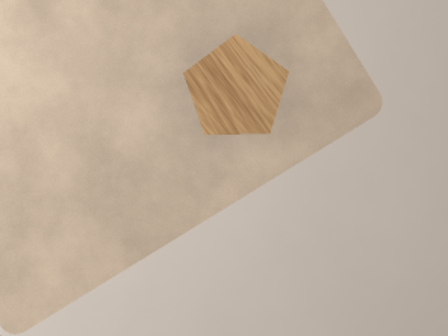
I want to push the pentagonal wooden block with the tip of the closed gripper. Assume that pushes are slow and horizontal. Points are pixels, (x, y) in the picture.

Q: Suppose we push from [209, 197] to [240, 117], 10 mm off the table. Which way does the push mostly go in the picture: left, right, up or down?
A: up

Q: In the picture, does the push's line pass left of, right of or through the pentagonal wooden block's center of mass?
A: Right of it

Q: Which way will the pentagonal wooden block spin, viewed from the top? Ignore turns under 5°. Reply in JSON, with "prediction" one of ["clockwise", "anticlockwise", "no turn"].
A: {"prediction": "anticlockwise"}
